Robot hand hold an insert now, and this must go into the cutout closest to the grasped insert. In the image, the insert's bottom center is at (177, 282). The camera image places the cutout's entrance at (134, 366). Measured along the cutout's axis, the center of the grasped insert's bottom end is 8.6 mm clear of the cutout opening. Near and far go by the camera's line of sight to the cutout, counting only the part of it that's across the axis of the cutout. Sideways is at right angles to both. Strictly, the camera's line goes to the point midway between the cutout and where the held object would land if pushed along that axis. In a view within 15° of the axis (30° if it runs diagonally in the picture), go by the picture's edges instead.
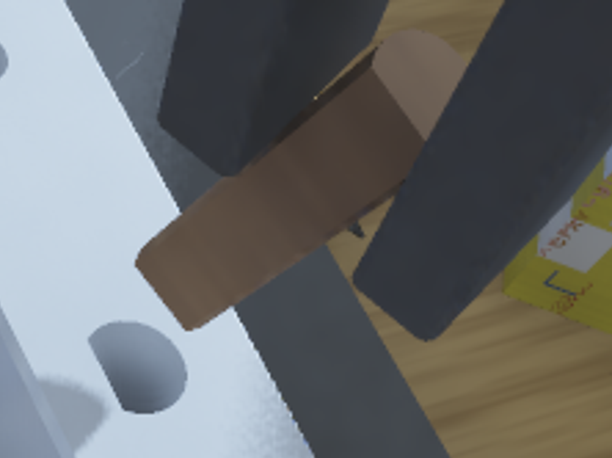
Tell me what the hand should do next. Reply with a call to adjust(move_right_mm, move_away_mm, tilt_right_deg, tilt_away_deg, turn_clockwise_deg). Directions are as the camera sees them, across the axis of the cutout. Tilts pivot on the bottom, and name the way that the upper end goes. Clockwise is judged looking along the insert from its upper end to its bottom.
adjust(0.4, -5.5, -15, 9, 24)

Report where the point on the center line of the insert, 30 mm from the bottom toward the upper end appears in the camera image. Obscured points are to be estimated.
(353, 148)

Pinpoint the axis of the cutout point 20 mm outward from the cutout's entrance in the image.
(201, 248)

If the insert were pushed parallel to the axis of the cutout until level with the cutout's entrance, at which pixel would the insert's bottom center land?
(150, 331)
